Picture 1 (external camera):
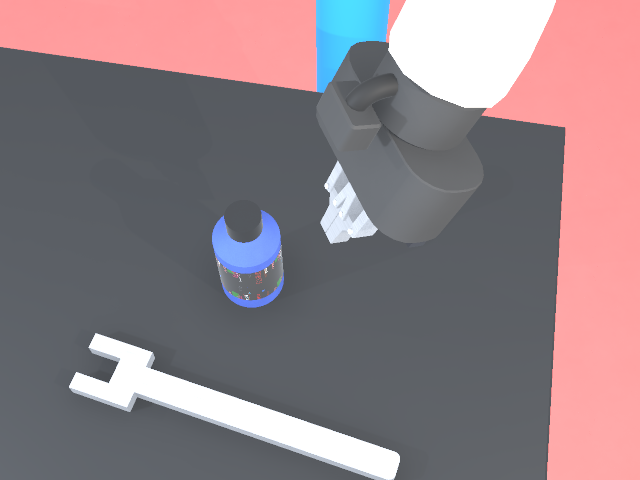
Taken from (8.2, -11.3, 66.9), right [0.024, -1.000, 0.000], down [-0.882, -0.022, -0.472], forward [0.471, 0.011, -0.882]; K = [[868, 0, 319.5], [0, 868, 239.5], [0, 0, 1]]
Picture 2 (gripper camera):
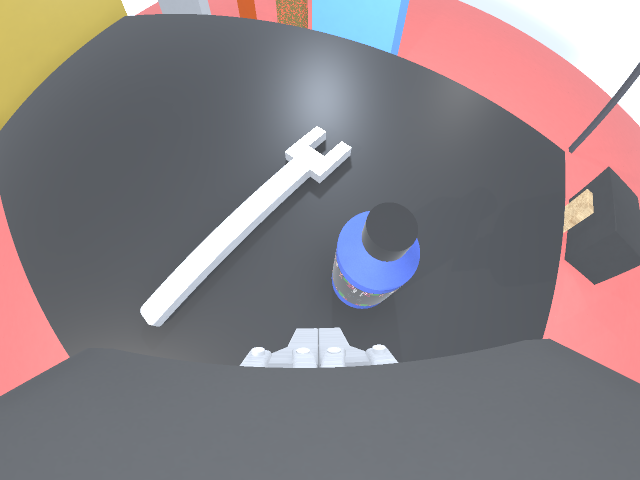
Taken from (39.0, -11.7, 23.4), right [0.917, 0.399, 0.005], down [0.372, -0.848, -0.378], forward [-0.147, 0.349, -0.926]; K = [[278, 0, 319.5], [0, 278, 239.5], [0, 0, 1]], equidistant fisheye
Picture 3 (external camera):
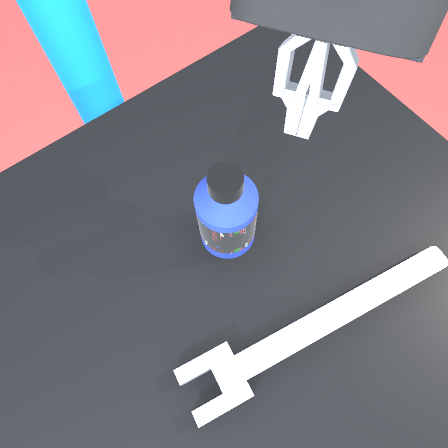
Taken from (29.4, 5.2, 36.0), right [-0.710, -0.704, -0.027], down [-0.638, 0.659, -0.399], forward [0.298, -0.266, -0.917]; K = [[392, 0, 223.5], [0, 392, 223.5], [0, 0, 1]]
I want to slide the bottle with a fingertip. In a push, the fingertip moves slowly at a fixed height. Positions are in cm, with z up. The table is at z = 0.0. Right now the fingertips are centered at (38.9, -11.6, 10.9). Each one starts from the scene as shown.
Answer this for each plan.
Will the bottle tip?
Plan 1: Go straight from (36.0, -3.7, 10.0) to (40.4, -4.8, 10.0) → Yes.
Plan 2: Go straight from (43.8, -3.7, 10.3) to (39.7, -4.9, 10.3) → Yes.
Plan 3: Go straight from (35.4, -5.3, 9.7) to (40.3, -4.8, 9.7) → Yes.
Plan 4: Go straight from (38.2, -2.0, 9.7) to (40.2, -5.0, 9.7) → Yes.
